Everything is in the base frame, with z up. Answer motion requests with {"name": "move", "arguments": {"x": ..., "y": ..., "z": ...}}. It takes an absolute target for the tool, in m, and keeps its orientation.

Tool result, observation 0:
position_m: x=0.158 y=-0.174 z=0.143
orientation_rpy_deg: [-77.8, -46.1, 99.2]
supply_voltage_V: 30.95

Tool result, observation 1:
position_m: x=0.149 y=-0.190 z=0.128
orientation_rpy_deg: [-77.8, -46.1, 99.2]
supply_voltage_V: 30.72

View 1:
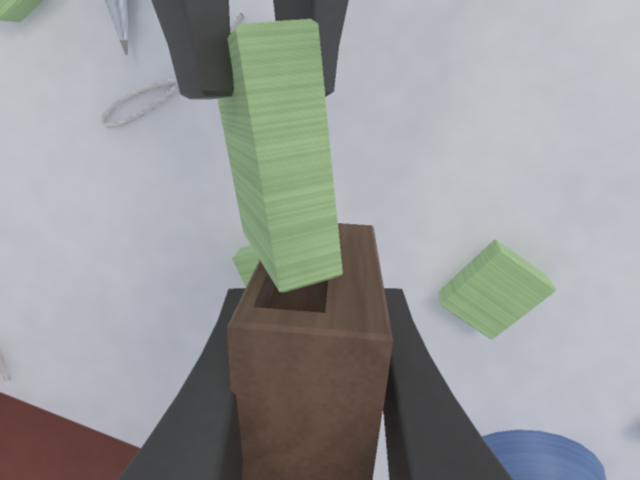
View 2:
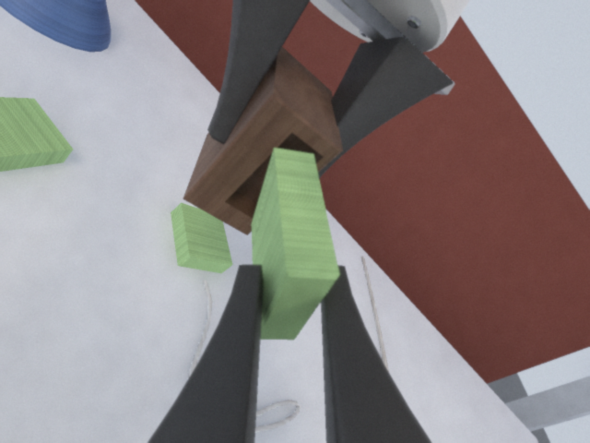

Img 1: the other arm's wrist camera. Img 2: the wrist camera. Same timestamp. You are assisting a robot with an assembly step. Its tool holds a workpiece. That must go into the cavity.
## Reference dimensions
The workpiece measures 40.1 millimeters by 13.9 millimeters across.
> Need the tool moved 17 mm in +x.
{"name": "move", "arguments": {"x": 0.166, "y": -0.190, "z": 0.128}}
